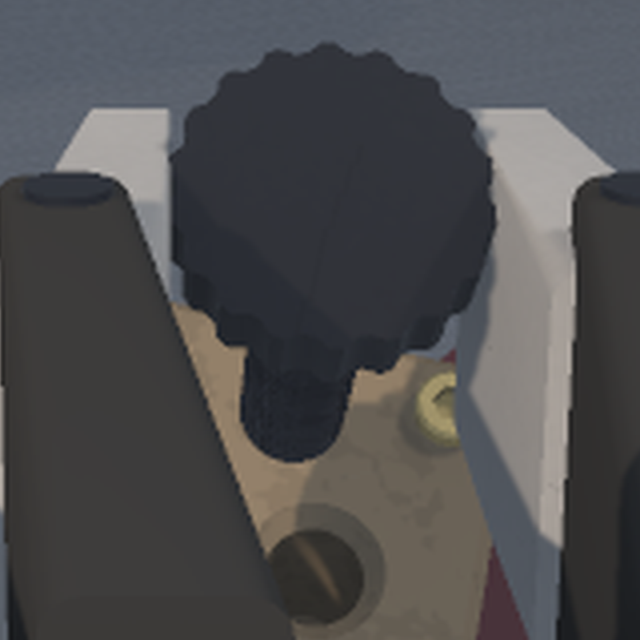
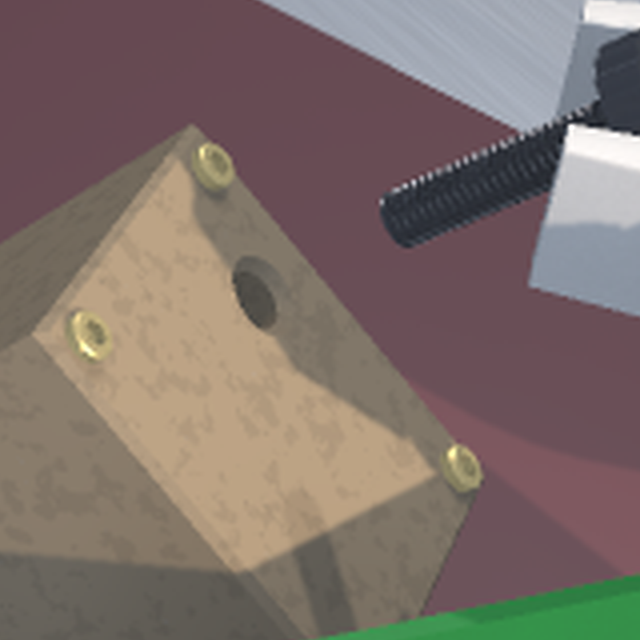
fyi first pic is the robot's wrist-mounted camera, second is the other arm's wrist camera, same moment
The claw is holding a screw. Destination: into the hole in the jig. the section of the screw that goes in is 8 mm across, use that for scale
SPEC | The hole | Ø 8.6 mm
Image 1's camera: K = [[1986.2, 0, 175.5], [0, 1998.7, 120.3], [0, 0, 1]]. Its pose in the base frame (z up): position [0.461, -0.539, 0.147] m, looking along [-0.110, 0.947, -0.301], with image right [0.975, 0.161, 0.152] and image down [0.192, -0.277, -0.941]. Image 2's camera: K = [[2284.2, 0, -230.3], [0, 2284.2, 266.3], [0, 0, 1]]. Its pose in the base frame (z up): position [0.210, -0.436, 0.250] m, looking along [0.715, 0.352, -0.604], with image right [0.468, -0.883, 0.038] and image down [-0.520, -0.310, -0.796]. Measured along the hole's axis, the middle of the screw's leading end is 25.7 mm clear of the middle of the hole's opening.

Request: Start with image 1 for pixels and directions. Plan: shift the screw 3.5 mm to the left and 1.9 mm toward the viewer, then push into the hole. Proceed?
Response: No. That move goes the wrong way. Swing the screw's back end 6° away from the viewer, pivoting on its tip. Move the screw 3.5 mm to the right and 1.9 mm toward the viewer. Then push it straight in.
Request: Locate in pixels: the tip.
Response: [291, 413]
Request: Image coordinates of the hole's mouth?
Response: [314, 569]
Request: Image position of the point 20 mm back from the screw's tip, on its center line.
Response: [310, 313]
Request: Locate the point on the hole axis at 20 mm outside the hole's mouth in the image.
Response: [330, 474]
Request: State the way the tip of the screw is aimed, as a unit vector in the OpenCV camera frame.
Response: [-0.01, 0.46, 0.89]
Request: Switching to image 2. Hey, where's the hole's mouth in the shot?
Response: [264, 295]
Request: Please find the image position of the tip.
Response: [396, 220]
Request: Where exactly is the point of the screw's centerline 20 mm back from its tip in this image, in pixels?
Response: [536, 161]
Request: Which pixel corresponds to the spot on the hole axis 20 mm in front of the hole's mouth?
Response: [378, 234]
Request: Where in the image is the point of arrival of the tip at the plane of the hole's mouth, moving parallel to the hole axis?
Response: [248, 301]
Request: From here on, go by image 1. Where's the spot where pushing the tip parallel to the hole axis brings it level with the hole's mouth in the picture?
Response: [277, 542]
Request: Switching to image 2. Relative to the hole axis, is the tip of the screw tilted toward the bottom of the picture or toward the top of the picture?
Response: up
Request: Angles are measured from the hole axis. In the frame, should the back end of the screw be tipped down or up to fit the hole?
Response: up
